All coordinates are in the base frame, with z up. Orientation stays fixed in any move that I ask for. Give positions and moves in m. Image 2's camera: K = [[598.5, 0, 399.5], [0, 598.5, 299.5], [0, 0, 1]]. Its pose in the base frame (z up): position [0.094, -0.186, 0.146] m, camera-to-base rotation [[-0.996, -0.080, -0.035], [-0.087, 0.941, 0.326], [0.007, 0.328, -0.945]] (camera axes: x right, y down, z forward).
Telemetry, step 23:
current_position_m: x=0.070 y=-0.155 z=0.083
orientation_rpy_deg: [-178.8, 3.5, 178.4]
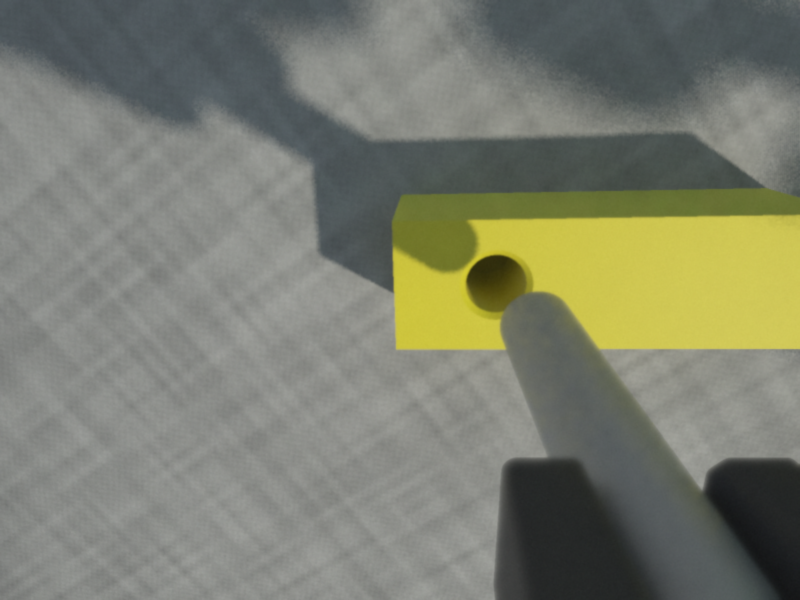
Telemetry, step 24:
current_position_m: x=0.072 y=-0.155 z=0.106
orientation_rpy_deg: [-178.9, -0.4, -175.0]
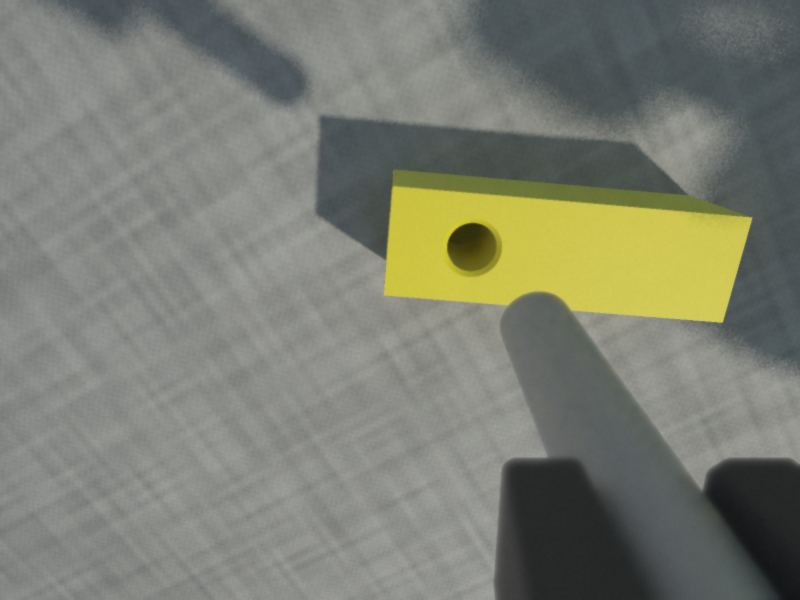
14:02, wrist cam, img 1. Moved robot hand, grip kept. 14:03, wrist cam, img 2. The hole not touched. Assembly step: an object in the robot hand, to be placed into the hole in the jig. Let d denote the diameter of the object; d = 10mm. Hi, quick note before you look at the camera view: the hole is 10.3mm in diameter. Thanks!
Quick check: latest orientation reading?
[-178.9, -0.4, -175.0]

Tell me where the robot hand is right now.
x=0.072 y=-0.155 z=0.106

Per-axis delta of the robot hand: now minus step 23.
x=0.002 y=0.000 z=0.023

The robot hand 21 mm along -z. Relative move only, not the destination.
x=0.000 y=0.000 z=-0.021

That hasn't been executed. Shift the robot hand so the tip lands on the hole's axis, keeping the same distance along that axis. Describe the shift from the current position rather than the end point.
x=0.004 y=0.000 z=0.000
